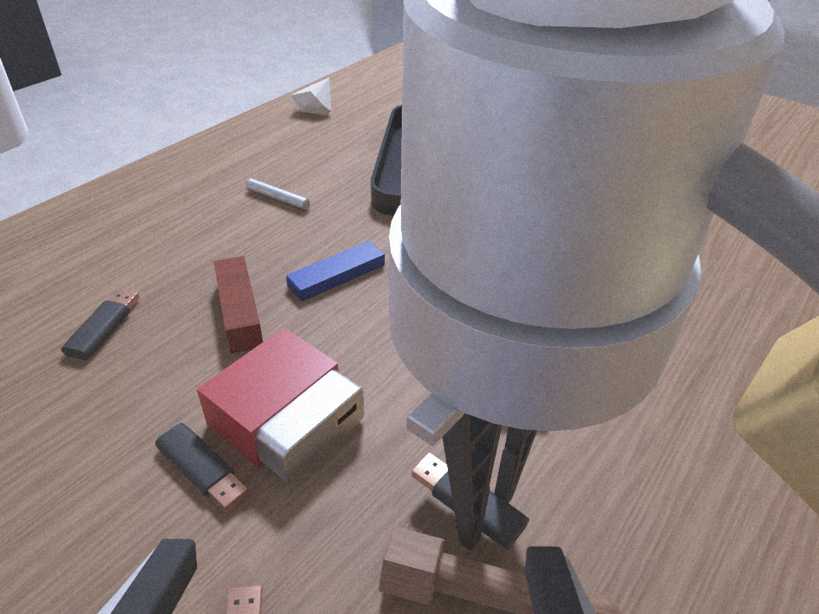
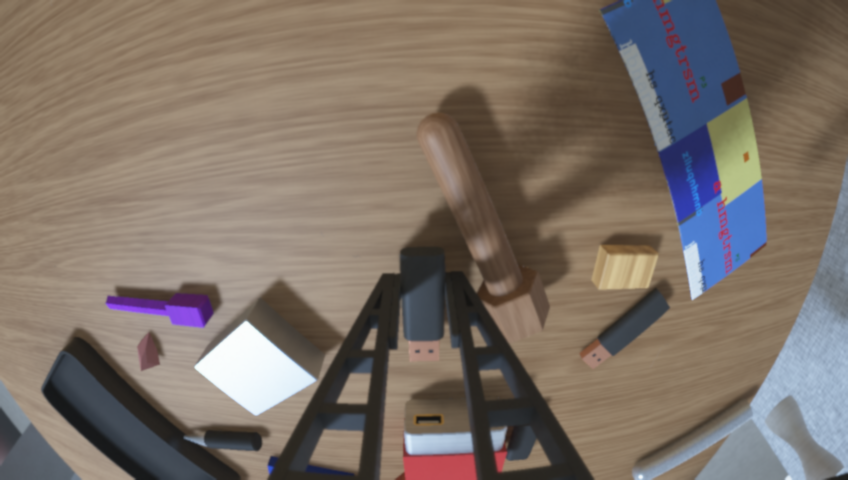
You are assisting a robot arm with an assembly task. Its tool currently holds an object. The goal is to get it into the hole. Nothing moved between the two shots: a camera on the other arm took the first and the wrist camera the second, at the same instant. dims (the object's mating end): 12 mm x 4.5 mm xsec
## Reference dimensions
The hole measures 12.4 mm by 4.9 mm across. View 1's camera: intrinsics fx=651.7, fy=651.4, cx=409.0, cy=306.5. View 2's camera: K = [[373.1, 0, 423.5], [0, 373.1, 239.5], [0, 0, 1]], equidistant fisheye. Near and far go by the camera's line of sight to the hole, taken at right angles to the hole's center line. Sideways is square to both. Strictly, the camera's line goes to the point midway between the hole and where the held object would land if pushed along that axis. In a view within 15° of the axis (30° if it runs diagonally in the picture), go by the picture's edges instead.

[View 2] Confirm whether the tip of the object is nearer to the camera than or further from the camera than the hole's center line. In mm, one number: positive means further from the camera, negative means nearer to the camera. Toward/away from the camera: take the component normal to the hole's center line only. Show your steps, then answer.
View 2: tip at [424, 357], hole at [428, 419]
View 1: tip at [420, 464], hole at [347, 414]
Let g be the gap along the axis, d the offset away from view 2's camera, and s the offset to the right in view 2
s ≈ -1.2 mm
In view 2 it looks 25.9 mm out along the axis: 0.61 g + 0.79 d = 25.9
In view 1 it looks 37.5 mm out along the axis: 0.89 g + 0.39 d - 0.22 s = 37.5
Solving: g = 41.5 mm, d = 0.7 mm
=> +0.7
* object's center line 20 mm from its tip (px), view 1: [458, 491]
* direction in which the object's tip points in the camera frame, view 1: [-0.77, -0.44, 0.46]
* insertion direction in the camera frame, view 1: [-0.77, -0.44, 0.45]
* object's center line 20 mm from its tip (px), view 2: [423, 319]
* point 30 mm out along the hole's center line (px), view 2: [427, 377]
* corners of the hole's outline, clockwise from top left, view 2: [415, 416], [441, 415], [441, 423], [415, 423]
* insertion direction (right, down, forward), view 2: [0.02, 0.91, 0.42]
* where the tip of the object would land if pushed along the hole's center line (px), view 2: [426, 418]
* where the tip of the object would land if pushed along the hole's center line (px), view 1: [349, 413]
